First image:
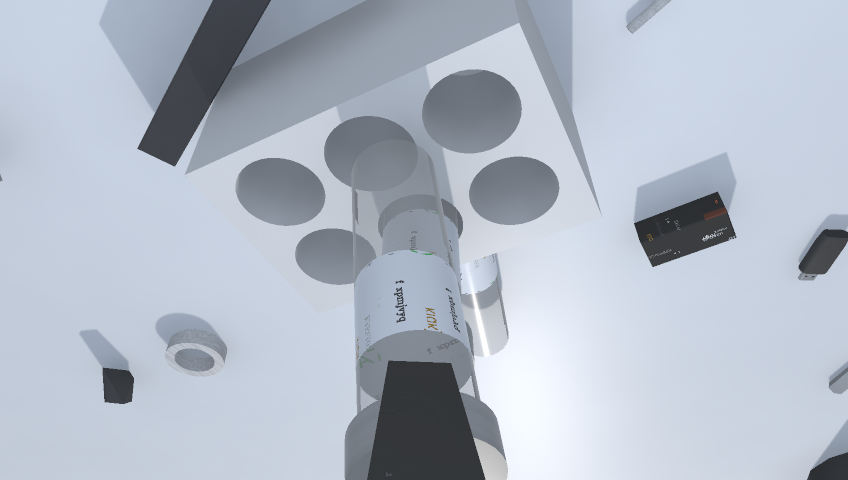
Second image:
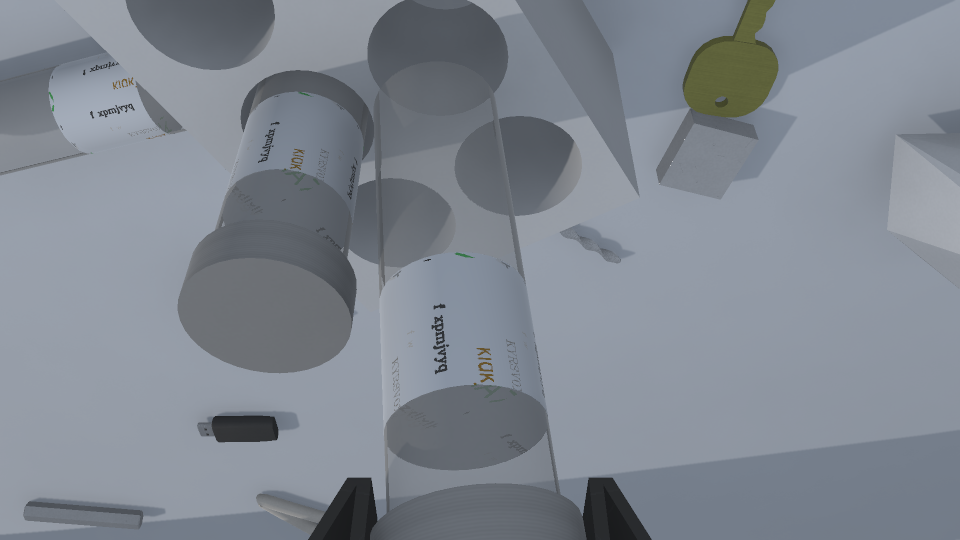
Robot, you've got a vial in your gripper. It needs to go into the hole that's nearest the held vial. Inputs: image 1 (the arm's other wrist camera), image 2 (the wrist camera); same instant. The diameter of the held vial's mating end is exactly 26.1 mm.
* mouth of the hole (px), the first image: (371, 155)
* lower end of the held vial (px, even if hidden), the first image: (393, 174)
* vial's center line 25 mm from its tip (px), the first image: (398, 223)
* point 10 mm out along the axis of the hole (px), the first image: (369, 175)
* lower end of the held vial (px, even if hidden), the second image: (434, 108)
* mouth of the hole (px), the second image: (437, 58)
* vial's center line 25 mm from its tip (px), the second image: (443, 191)
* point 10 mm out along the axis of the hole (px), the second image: (436, 84)
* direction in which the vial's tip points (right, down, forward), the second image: [-0.10, -0.76, 0.65]
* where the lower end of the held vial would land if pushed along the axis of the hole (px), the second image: (436, 87)
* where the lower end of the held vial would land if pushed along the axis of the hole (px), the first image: (394, 158)
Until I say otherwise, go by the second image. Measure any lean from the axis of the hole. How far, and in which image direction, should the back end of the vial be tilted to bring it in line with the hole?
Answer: 6° to the left
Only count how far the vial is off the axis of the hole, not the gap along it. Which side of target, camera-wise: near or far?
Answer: Far.
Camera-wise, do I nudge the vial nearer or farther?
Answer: nearer
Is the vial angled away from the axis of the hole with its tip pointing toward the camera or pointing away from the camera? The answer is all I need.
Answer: toward
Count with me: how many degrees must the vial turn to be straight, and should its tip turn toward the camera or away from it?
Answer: 4 degrees, away from the camera.
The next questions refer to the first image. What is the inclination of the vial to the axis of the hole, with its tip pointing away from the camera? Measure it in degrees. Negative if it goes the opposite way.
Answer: 6
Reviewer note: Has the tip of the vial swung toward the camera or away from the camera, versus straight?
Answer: The tip has swung 6° away from the camera.
